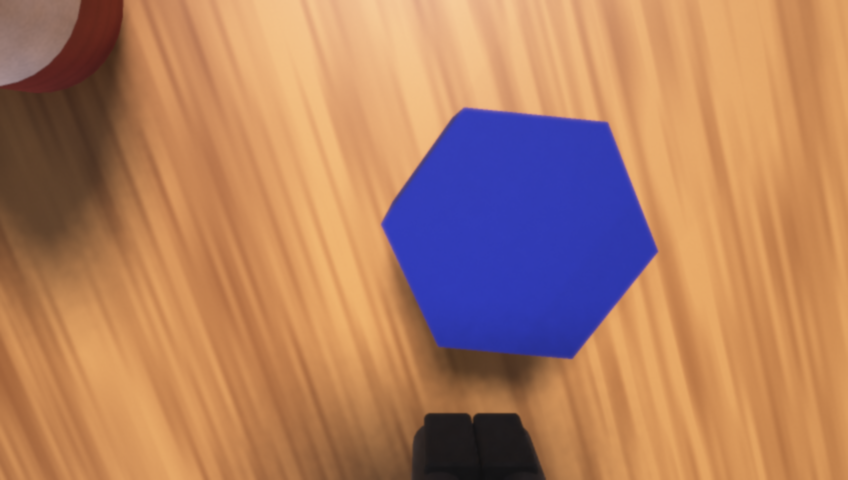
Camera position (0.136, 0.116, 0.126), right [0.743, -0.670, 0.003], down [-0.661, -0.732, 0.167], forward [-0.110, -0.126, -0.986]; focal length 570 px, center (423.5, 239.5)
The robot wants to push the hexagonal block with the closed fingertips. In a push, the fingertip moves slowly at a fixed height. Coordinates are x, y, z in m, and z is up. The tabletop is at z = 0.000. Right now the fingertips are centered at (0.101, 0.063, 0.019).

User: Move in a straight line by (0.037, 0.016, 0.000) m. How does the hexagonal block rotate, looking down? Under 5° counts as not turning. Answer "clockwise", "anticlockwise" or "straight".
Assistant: anticlockwise
